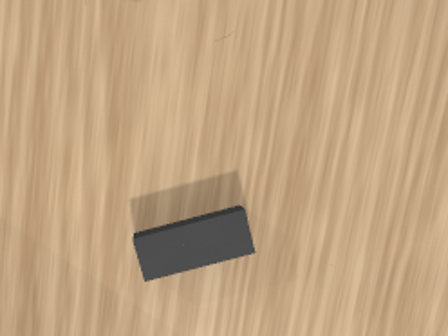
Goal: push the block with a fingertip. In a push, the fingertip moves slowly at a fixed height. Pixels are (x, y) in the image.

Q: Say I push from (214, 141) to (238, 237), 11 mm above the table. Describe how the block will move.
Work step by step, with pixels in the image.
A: In the image, it goes mostly down.
The center of mass is at (193, 242).
The push's line passes right of the center of mass.
Pushing down, right of the center of mass, turns it clockwise.
Answer: It slides, and turns clockwise by about 30° (seen from above).
